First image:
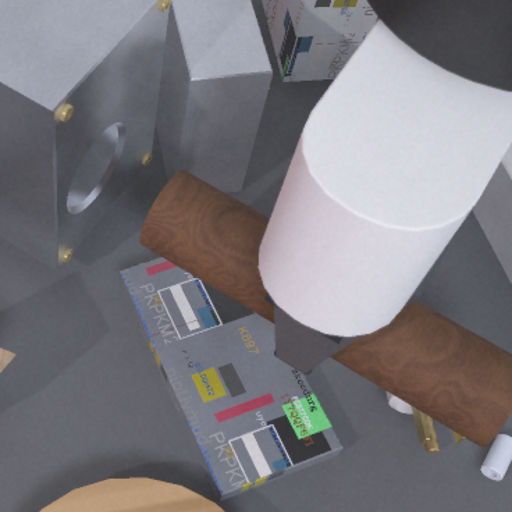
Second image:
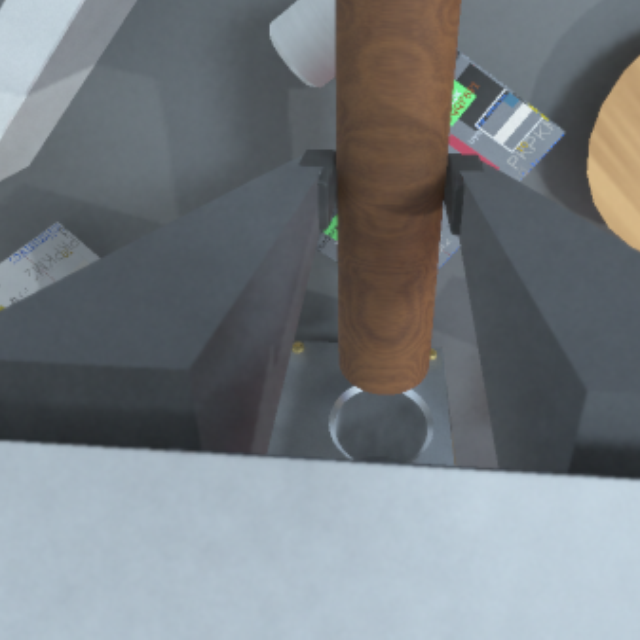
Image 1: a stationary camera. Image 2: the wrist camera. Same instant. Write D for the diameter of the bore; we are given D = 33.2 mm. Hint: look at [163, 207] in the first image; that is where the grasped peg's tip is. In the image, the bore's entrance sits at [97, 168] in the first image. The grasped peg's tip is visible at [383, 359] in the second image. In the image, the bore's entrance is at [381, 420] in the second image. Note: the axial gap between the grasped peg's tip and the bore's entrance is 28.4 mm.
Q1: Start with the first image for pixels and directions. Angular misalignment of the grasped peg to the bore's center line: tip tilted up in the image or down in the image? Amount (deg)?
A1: 0°
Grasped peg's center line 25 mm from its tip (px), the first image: [224, 243]
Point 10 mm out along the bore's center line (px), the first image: [120, 182]
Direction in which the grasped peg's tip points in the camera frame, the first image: [-0.82, -0.50, 0.28]
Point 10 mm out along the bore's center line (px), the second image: [381, 399]
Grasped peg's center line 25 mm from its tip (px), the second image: [386, 297]
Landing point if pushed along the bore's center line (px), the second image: [381, 420]
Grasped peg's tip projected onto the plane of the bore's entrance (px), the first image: [96, 169]
